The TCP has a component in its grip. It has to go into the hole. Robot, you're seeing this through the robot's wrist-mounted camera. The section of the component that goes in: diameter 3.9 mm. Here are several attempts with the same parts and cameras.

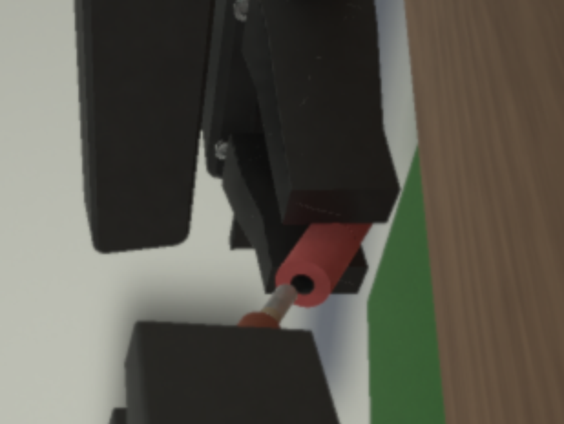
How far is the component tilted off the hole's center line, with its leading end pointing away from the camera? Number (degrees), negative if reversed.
+6.1

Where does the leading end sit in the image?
(286, 293)

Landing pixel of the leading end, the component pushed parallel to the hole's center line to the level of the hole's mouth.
(299, 273)

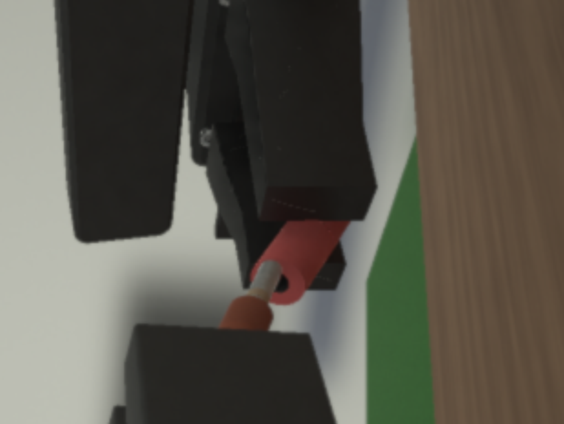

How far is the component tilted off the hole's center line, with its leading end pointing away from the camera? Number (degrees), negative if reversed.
+4.3

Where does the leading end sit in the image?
(271, 269)

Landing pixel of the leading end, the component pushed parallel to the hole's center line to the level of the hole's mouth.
(277, 260)

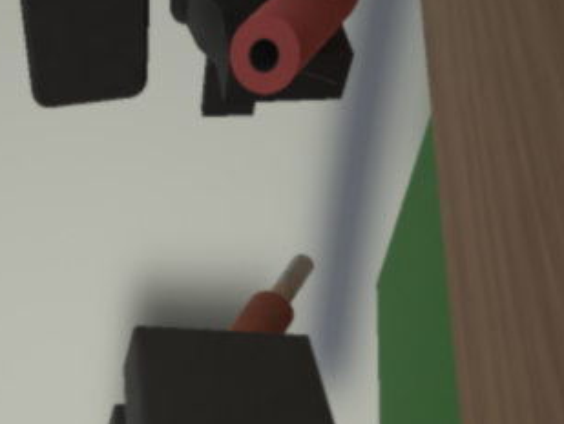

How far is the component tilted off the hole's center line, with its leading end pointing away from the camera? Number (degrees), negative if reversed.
-1.3

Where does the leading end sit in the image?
(302, 263)

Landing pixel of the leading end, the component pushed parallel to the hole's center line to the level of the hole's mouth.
(309, 253)

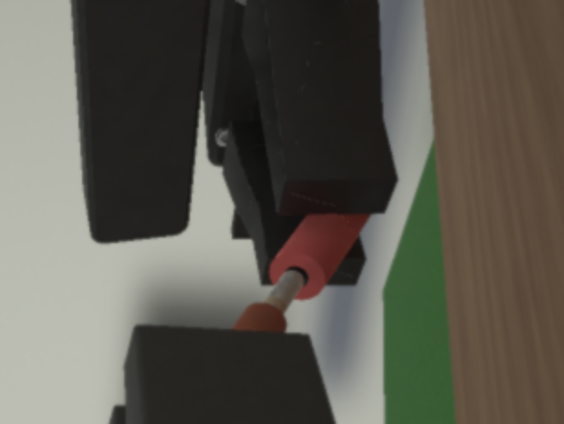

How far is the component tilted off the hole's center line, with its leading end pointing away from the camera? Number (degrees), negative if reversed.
+3.5

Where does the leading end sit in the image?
(292, 279)

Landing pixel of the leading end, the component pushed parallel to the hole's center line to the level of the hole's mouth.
(303, 264)
